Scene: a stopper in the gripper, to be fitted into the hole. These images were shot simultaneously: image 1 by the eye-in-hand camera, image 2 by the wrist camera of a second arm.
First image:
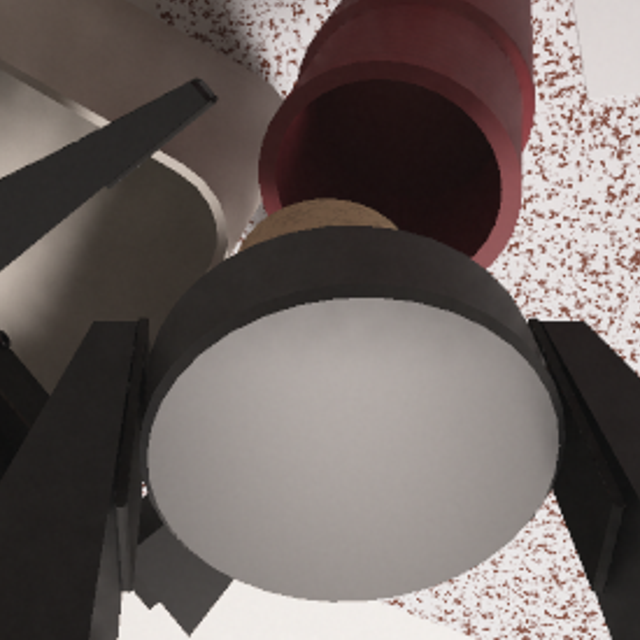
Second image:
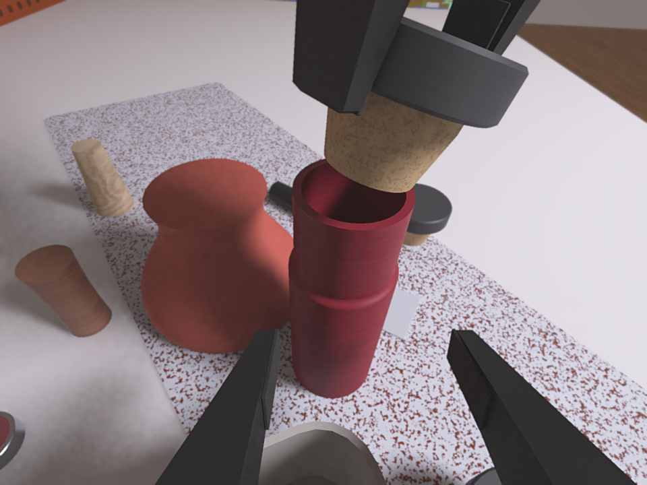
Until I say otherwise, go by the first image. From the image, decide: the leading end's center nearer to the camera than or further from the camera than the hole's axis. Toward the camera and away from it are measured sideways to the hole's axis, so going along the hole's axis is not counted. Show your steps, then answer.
The first image: leading end at (322, 276), hole at (384, 185)
The second image: leading end at (368, 166), hole at (353, 188)
Let g be the gap along the axis, d the offset away from the first image's camera, and s the offset to the right in the first image
s ≈ -4.1 mm
In the first image it looks 15.3 mm out along the axis: 0.44 g + 0.9 d + 0.03 s = 15.3
In the second image it looks 6.3 mm out along the axis: 0.81 g - 0.44 d + 0.38 s = 6.3
Solving: g = 15.0 mm, d = 9.8 mm
=> Further

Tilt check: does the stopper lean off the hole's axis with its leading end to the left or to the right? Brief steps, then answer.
Leading end at (322, 276)
30 mm back along its center line: (347, 435)
If it were straight, that would be at (271, 408)
The difference has a component of 80.7 px to the right
At about 8.92 px/mm, that's 80.7 / 8.92 = 9.0 mm
Its back end leans asin(9.0 / 30) = 17° that way, so its leading end points to the left
=> Left

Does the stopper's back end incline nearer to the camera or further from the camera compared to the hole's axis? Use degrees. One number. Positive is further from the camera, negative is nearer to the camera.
1

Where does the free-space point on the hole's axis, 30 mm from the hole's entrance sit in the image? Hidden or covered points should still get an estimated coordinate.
(352, 285)

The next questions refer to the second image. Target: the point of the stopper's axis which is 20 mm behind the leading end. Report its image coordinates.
(400, 93)

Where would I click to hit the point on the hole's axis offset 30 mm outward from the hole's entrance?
(365, 96)

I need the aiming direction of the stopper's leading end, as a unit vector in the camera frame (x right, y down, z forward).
[-0.31, 0.77, 0.56]

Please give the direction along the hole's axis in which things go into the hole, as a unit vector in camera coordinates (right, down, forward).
[-0.05, 0.71, 0.71]

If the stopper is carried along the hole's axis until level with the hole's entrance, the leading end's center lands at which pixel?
(361, 209)

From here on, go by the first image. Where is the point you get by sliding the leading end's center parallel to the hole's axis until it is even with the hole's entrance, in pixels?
(341, 229)

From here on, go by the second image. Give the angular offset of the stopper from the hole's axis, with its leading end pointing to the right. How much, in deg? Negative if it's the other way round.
-14

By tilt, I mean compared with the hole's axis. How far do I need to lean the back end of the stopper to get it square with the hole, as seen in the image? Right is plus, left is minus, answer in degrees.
-14°
